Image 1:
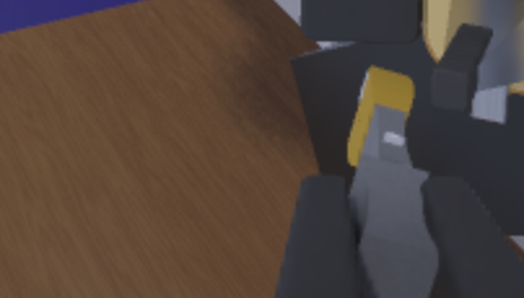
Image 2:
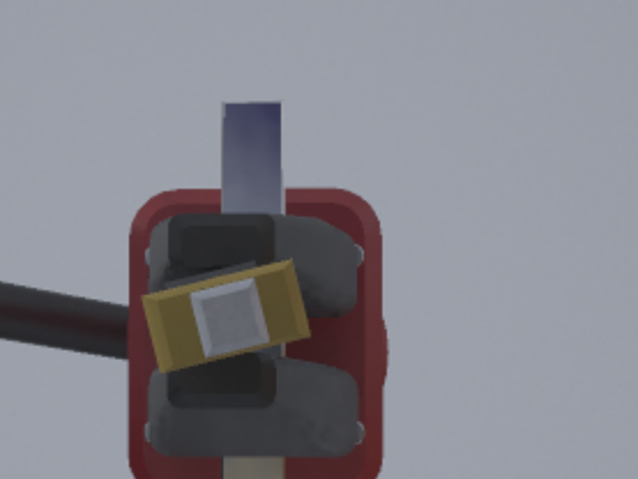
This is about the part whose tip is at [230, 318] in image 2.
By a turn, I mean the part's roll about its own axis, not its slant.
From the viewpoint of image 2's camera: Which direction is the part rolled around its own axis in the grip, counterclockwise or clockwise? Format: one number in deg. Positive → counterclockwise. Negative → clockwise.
14
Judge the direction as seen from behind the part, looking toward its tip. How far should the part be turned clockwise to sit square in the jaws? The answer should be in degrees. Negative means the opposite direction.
-14
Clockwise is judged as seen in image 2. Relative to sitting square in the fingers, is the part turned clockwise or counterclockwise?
counterclockwise
